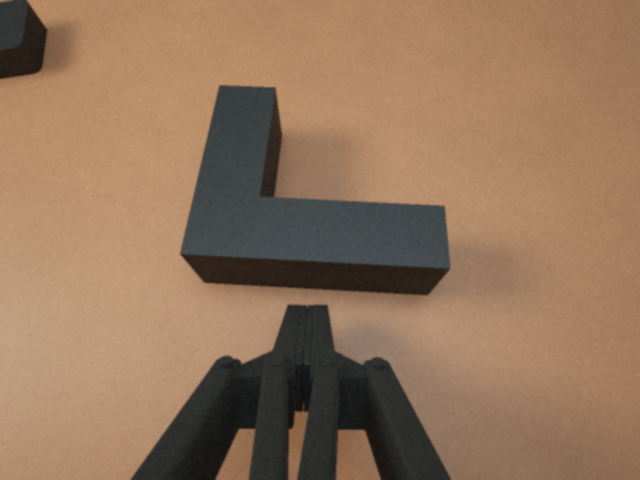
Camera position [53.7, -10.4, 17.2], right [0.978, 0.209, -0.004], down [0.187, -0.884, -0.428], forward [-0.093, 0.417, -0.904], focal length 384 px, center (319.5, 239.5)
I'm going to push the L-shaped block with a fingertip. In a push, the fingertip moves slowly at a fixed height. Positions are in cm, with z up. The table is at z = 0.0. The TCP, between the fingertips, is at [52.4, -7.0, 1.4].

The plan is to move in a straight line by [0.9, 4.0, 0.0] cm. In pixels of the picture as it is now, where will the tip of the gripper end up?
[346, 243]

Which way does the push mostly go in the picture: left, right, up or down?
up

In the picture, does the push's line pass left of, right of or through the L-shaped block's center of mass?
Right of it

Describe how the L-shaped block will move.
It slides, and turns counterclockwise by about 20° (seen from above).
